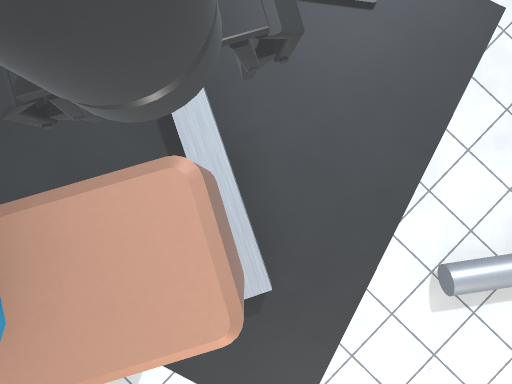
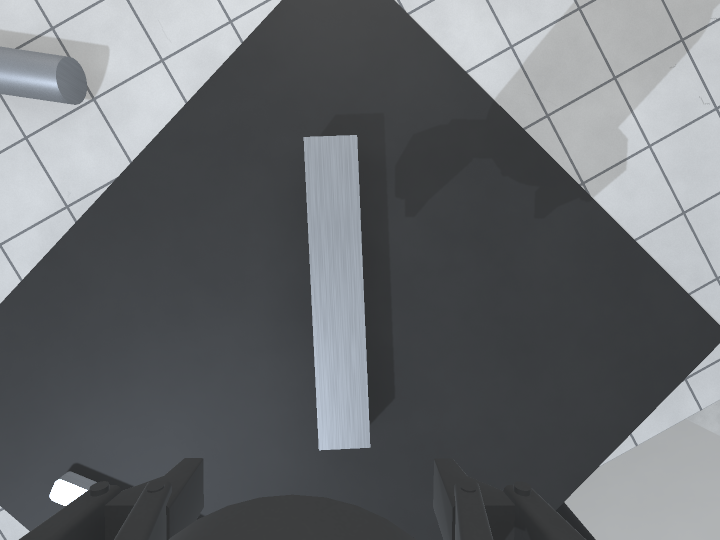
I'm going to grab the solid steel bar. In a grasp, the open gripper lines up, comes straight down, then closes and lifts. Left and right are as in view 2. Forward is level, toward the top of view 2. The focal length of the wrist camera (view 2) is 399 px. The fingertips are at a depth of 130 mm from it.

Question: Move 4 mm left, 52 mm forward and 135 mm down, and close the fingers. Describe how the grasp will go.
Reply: It's held firmly, and lifts cleanly.

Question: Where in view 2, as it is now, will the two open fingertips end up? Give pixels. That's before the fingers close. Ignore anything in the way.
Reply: (273, 287) and (387, 288)

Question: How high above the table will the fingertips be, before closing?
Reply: 10 mm
